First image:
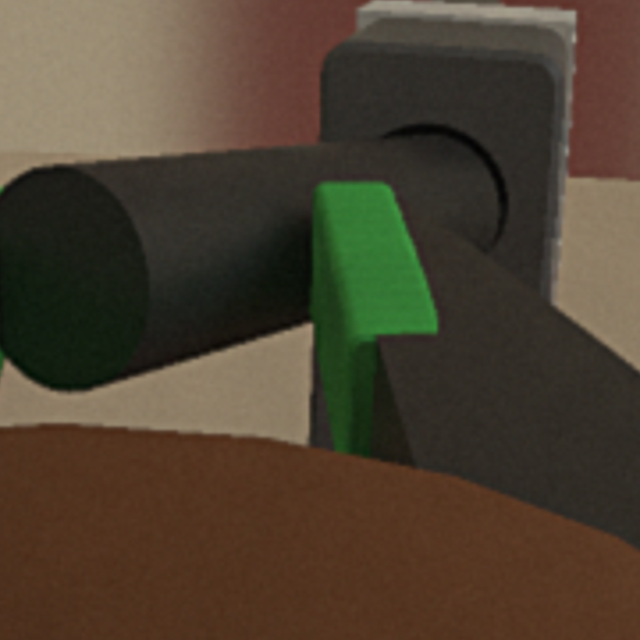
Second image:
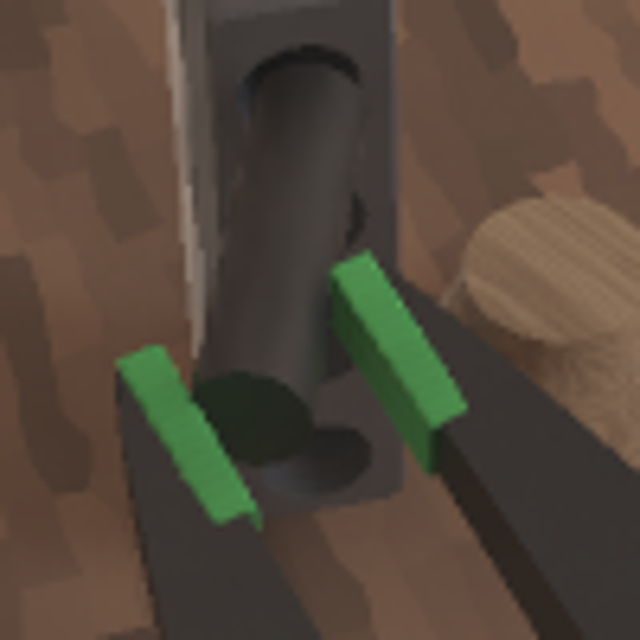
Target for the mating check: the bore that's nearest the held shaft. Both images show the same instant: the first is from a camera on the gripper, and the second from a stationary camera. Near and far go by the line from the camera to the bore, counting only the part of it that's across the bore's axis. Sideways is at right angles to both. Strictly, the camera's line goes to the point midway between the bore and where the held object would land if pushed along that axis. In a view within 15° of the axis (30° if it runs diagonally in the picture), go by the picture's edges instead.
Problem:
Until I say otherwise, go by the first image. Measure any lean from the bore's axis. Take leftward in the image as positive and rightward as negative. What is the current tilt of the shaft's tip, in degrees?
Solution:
-19.4°
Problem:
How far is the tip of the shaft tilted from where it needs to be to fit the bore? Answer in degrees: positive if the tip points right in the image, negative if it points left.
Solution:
+19.4°
